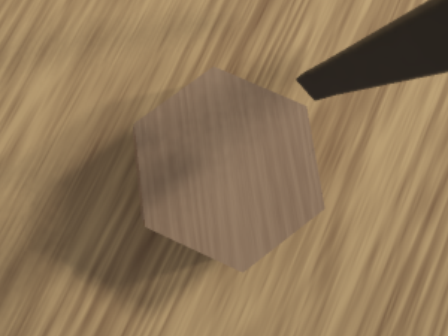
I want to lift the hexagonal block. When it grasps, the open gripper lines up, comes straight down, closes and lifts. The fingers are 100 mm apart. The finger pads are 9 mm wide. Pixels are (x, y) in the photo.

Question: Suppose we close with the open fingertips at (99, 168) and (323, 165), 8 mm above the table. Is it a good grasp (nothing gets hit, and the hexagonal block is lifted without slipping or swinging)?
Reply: Yes.
